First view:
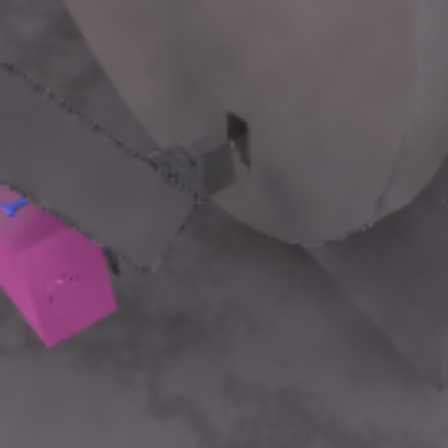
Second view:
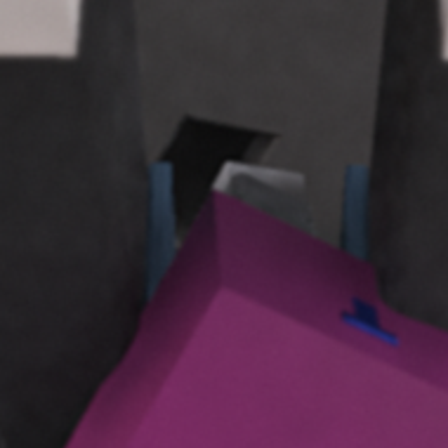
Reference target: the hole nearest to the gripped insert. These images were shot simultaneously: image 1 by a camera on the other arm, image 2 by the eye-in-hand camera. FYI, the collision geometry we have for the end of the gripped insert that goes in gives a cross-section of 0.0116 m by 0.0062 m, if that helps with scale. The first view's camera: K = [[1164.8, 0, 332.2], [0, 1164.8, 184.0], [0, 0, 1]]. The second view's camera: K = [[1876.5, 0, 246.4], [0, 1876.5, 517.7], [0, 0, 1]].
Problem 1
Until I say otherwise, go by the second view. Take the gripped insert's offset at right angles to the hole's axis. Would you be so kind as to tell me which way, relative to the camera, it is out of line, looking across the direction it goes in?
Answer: Away from the camera

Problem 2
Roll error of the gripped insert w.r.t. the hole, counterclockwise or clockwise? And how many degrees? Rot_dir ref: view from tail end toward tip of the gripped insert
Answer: counterclockwise, 3°

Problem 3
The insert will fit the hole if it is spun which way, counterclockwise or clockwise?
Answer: clockwise

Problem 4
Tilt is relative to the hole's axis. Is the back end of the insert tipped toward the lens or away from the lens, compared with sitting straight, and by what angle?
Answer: Away from the lens, 2°

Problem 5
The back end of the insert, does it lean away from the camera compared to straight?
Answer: Yes

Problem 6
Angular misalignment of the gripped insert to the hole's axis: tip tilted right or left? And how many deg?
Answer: left, 1°

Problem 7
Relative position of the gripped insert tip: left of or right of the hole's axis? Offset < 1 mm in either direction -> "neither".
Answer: right

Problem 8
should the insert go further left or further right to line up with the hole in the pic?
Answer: further left
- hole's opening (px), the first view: (237, 136)
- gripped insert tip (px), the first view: (224, 153)
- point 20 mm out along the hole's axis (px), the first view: (152, 177)
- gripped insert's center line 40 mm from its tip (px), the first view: (47, 247)
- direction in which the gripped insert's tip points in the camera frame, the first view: [0.79, -0.45, 0.41]
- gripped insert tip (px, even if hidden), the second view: (237, 212)
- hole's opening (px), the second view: (198, 181)
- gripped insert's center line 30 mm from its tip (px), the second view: (255, 381)
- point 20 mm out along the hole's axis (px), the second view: (201, 273)
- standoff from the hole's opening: 5 mm
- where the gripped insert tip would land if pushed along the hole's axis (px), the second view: (236, 190)
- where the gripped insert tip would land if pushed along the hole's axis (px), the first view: (246, 143)

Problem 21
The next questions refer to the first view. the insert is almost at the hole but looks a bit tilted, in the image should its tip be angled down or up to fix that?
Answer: its tip should be angled down.
